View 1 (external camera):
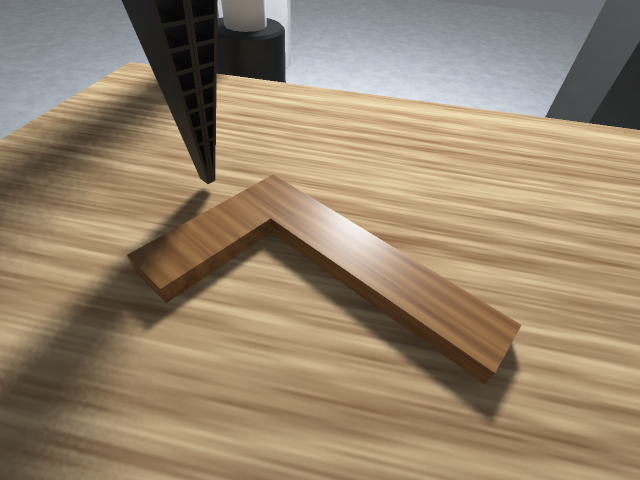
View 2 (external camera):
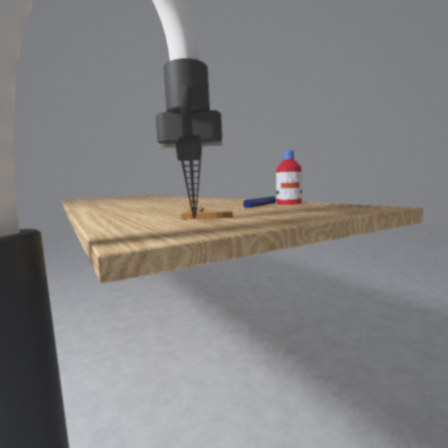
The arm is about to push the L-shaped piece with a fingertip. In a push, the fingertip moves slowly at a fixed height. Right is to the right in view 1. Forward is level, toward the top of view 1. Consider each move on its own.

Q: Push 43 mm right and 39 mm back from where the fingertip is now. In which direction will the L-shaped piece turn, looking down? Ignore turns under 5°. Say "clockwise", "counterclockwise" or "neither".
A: neither

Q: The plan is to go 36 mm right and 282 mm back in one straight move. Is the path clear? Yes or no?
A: No

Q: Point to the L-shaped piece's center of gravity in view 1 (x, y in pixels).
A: (311, 253)

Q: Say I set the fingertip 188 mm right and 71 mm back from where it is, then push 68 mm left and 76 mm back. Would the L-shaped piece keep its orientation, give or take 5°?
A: No.

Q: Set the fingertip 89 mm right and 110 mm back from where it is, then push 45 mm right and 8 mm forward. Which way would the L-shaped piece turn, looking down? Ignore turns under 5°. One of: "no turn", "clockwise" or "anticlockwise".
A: anticlockwise

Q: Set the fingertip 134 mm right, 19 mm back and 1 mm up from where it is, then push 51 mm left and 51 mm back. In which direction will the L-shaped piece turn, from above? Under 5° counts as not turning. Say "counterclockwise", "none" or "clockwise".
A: clockwise

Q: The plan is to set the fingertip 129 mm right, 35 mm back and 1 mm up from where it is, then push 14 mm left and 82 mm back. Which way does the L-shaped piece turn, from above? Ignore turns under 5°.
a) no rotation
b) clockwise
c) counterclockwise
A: b

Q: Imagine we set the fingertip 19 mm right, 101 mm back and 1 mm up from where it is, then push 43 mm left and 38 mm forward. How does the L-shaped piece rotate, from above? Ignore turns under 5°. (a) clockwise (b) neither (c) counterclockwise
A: a

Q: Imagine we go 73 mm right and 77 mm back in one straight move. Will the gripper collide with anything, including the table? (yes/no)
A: yes

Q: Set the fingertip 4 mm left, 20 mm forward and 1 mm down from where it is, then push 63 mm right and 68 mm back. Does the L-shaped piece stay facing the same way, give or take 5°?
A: Yes

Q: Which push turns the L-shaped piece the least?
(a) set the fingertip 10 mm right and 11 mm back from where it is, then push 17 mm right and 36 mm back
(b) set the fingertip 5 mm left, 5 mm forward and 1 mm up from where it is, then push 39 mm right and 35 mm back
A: (b)

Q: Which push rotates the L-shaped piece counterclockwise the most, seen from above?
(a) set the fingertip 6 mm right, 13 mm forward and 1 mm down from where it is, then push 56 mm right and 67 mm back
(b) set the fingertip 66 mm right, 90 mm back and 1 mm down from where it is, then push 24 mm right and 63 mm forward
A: (b)

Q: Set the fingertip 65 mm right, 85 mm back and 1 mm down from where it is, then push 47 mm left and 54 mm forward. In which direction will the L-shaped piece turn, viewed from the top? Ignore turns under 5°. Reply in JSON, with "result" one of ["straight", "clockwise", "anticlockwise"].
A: {"result": "clockwise"}

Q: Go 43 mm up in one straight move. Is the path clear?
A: Yes
